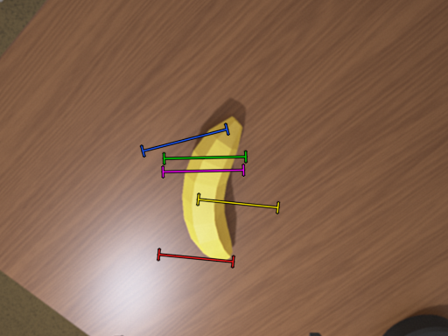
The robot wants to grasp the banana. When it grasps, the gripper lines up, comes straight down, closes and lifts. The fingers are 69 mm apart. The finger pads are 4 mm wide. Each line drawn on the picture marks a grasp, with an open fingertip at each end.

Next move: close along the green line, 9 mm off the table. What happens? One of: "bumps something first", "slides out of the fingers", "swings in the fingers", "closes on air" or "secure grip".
secure grip
